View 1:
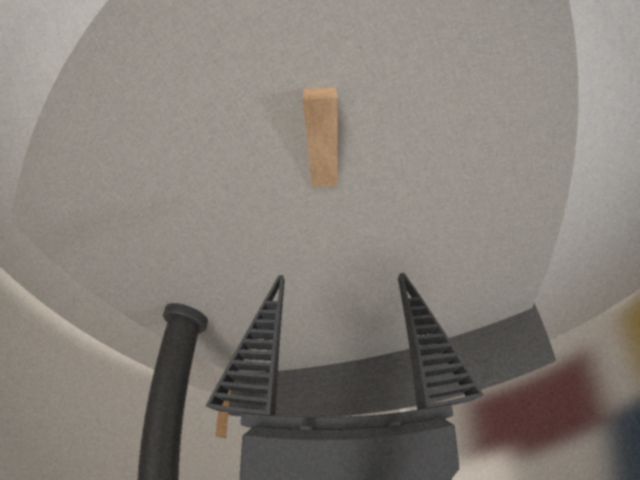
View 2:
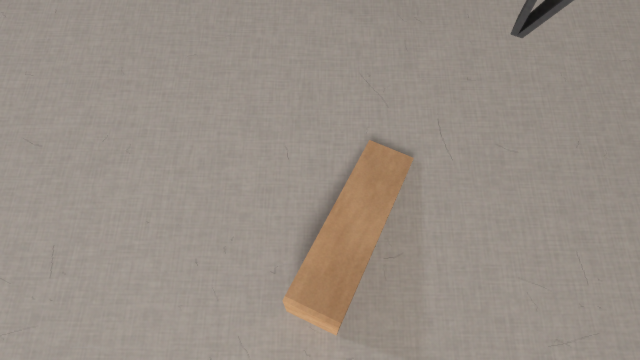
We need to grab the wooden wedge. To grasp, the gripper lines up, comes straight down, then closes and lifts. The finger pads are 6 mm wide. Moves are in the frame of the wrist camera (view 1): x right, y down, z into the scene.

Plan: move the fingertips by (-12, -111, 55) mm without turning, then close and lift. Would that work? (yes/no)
yes

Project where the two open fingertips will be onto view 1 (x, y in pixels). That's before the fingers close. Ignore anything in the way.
(280, 129) and (360, 127)

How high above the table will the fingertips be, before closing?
8 mm
